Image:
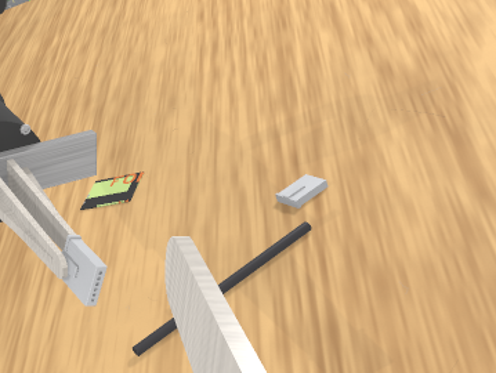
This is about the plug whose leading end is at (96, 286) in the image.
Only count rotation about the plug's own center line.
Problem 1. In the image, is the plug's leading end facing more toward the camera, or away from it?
toward
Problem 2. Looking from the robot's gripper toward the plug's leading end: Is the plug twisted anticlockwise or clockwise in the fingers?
anticlockwise
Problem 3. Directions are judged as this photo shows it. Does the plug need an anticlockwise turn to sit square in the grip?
yes
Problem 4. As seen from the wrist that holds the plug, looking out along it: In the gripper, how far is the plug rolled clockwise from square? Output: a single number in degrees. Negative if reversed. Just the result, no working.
-17
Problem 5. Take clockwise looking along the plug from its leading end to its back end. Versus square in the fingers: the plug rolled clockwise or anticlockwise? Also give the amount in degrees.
clockwise, 17°
